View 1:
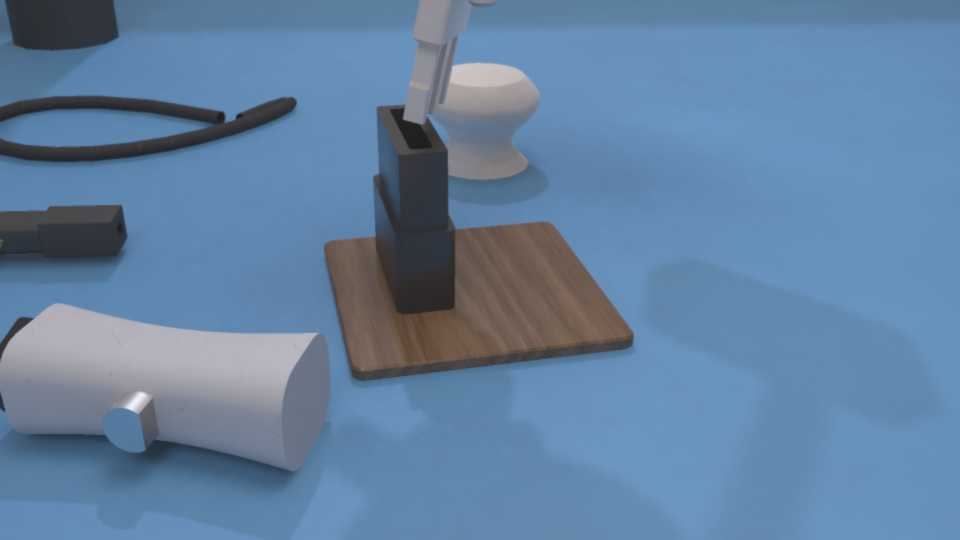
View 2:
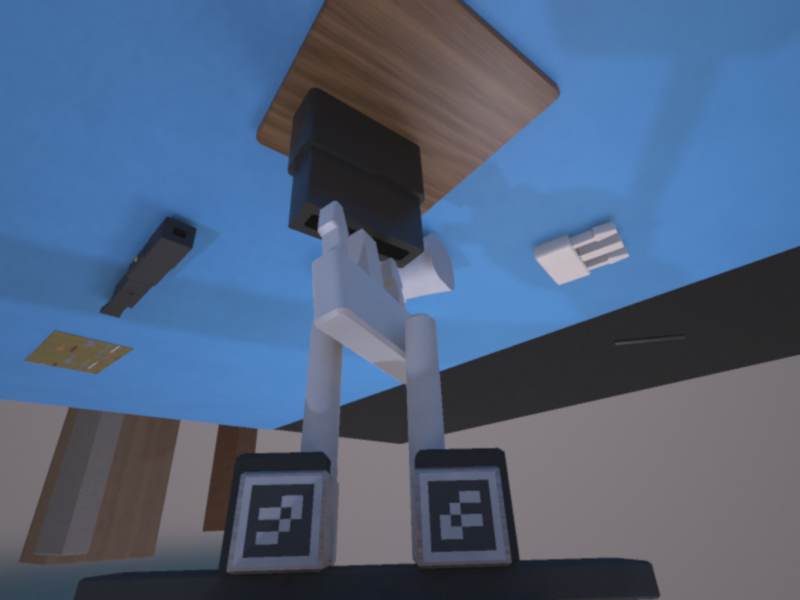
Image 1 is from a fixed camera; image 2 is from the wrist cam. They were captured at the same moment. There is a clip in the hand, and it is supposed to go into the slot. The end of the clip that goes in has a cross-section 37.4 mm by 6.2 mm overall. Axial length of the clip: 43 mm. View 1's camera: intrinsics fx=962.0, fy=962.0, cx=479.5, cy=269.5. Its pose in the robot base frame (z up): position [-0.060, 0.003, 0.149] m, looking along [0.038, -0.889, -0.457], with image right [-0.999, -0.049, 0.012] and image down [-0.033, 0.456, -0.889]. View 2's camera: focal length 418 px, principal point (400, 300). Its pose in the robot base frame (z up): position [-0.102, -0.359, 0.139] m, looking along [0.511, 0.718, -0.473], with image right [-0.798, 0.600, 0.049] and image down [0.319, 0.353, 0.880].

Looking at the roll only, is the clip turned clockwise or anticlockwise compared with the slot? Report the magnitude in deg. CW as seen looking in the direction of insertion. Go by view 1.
clockwise, 23°

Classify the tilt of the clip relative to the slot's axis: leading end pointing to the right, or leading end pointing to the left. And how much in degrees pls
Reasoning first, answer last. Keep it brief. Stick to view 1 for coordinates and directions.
Leading end at (424, 110)
30 mm back along its center line: (445, 11)
If it were straight, that would be at (423, 10)
The difference has a component of 22.4 px to the right
At about 3.45 px/mm, that's 22.4 / 3.45 = 6.5 mm
Its back end leans asin(6.5 / 30) = 13° that way, so its leading end points to the left
=> left, 13°

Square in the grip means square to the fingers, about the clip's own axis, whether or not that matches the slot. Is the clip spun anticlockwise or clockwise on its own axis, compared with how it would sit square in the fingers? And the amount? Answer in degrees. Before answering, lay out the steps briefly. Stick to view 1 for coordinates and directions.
Across its leading end, its midline runs from (415, 107) to (434, 113)
Square in the fingers, that would run from (417, 107) to (431, 113)
So it's rolled about 32° anticlockwise
=> anticlockwise, 32°

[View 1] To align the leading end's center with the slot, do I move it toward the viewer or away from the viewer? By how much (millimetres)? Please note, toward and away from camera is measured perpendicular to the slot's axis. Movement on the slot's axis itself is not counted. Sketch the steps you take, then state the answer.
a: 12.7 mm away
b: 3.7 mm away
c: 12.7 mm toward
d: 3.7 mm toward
View 1: leading end at (424, 110), slot at (410, 127)
View 2: leading end at (361, 239), slot at (360, 239)
Let g be the gap along the axis, d the offset away from view 1's camera, and s the offset to the right in view 1
s ≈ 4.5 mm
In view 1 it looks 5.1 mm out along the axis: 0.95 g + 0.32 d = 5.1
In view 2 it looks 0.3 mm across the axis (right is positive): -0.74 d + 0.67 s = 0.3
Solving: g = 4.1 mm, d = 3.7 mm
=> d

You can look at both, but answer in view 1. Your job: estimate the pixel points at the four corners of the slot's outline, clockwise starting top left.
(389, 109), (410, 107), (433, 148), (409, 149)

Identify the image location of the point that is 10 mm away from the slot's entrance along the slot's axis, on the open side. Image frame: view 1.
(409, 95)

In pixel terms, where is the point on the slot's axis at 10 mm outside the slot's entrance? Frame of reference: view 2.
(360, 264)

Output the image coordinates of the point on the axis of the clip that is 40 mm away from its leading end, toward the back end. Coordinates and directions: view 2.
(377, 343)

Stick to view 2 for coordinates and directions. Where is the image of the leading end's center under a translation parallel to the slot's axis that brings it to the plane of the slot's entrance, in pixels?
(360, 228)

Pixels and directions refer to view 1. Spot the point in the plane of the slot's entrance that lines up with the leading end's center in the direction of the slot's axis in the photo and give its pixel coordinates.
(425, 123)
